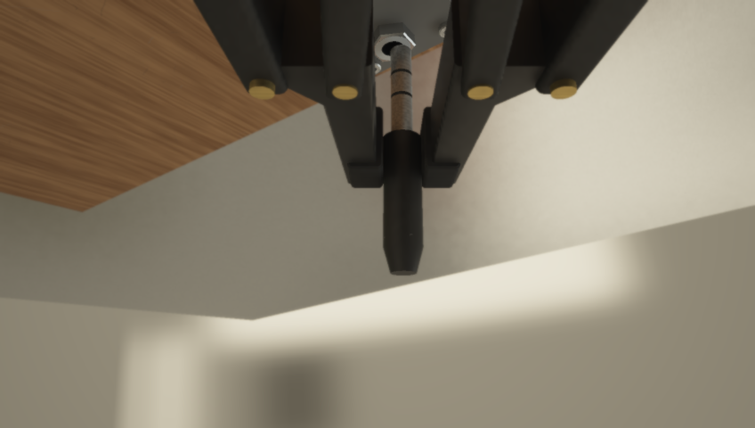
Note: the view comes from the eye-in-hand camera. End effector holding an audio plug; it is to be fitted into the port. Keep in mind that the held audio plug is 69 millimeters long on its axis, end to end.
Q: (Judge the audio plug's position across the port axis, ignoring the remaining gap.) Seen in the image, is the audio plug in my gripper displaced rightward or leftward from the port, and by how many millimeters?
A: Rightward, 2.5 mm
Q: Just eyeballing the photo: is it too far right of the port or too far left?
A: It's too far right.
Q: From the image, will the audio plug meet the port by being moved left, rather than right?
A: Yes
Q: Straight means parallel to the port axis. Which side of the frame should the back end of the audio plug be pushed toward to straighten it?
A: Right
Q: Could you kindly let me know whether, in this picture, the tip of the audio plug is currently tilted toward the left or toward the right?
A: The tip is tilted toward the right.
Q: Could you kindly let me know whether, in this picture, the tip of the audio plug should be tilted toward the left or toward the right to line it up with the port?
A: The tip should be tilted toward the left.
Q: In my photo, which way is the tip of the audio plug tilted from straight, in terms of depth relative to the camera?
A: Toward the camera
